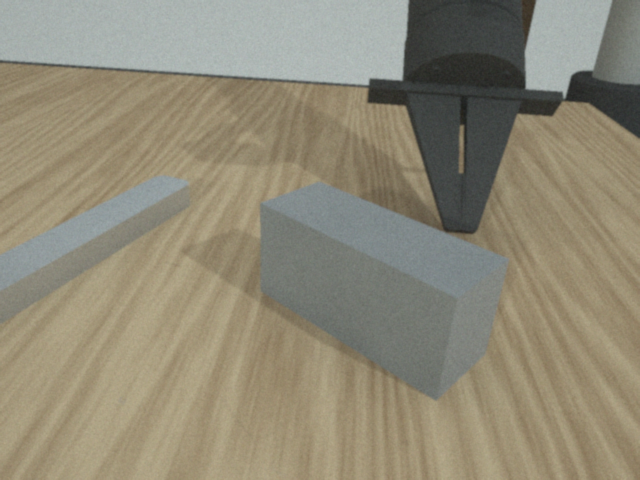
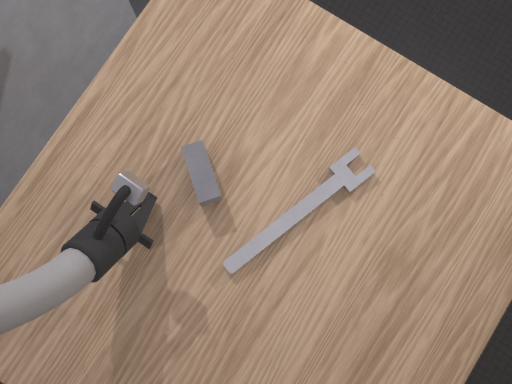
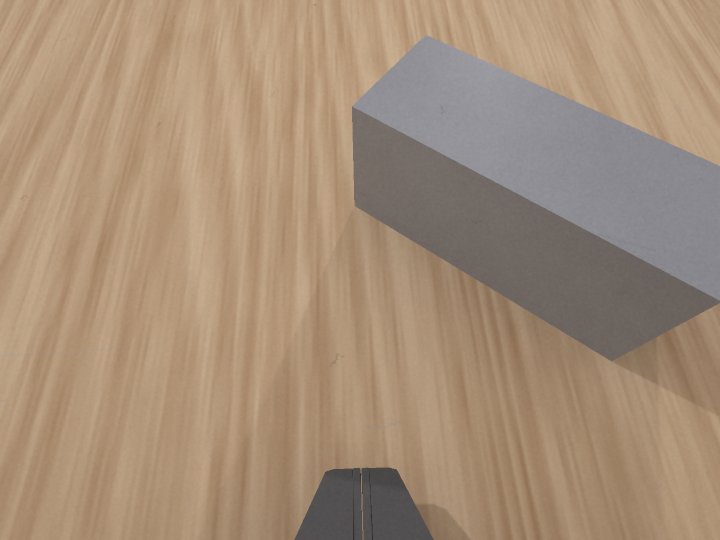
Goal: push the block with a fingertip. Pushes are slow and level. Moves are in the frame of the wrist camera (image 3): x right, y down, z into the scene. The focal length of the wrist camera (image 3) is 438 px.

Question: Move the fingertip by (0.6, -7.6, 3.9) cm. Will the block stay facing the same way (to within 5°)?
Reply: No

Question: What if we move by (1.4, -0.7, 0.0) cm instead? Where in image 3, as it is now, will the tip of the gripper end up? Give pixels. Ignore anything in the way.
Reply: (426, 440)
